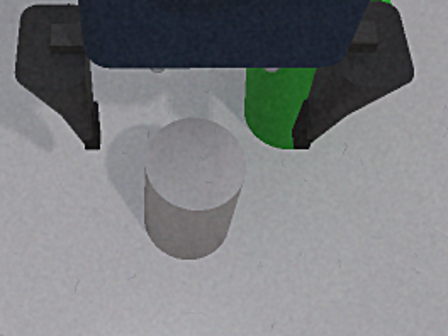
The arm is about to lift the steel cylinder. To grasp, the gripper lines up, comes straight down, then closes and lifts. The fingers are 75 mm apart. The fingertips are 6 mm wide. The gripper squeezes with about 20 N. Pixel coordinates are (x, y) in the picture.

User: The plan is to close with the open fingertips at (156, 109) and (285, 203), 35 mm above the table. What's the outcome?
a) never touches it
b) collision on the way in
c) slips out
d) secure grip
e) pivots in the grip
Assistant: c
